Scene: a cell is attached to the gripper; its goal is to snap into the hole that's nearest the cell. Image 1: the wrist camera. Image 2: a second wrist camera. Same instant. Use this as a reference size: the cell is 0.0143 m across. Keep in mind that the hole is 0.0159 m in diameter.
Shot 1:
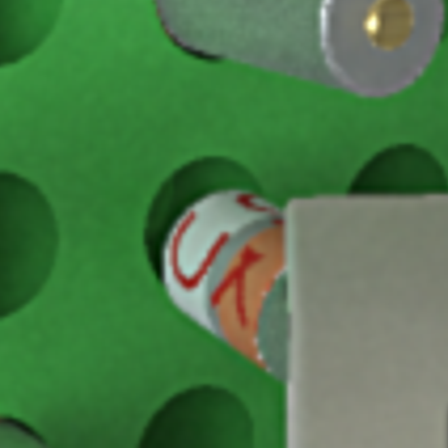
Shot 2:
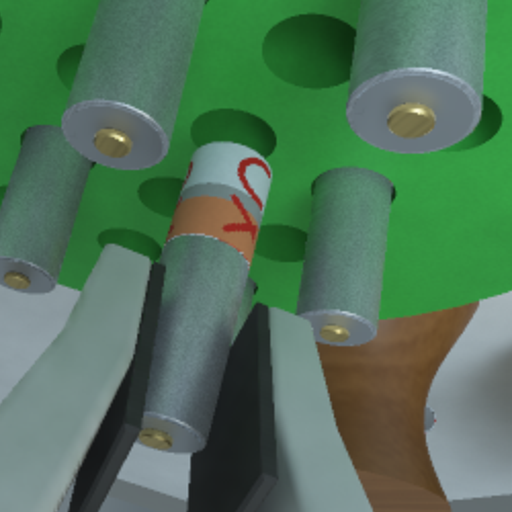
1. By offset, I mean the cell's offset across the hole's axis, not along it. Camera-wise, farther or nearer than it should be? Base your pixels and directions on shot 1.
Nearer
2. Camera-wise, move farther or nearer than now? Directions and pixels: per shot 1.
Farther
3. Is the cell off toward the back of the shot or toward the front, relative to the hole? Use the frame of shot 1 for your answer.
Toward the front
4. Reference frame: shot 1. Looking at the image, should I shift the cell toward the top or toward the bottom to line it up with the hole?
Shift it toward the top of the image.
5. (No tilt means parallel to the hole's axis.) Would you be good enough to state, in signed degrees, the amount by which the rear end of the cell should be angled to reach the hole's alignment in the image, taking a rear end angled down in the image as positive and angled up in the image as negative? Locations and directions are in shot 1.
-5°
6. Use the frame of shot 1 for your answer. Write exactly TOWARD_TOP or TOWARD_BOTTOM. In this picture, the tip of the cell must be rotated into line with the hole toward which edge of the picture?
TOWARD_BOTTOM
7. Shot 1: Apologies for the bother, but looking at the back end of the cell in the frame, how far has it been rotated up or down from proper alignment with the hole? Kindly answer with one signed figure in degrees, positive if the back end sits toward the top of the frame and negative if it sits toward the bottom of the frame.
-5°
